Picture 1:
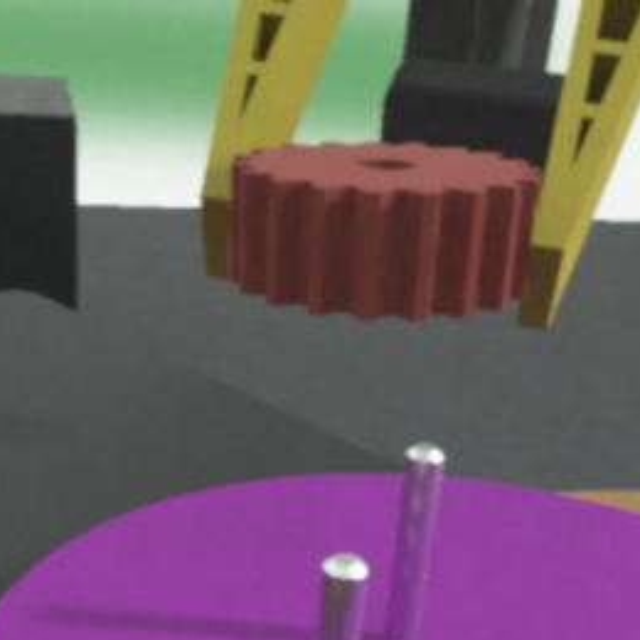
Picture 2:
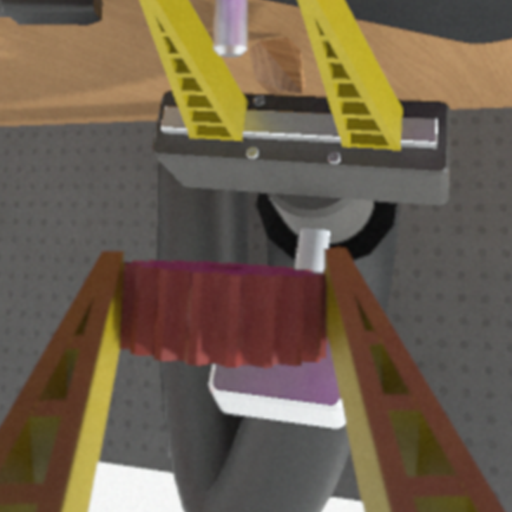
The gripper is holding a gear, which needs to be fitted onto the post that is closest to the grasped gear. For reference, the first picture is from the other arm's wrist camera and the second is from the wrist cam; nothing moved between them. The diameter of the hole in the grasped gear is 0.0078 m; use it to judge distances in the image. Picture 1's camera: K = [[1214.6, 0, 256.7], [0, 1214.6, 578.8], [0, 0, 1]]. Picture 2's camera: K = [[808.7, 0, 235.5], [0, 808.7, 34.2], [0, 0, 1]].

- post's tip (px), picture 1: (346, 559)
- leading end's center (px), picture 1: (377, 280)
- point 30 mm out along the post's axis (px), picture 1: (367, 371)
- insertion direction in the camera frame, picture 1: [-0.06, 0.88, 0.48]
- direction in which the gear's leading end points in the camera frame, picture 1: [-0.02, 0.88, 0.47]
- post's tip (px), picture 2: (230, 55)
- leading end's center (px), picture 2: (226, 267)
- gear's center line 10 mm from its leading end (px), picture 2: (223, 320)
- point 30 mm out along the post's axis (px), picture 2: (228, 201)
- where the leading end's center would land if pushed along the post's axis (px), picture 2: (229, 55)
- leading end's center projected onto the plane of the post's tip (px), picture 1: (345, 559)
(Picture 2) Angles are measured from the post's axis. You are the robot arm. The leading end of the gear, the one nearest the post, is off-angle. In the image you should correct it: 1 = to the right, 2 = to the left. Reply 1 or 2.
2
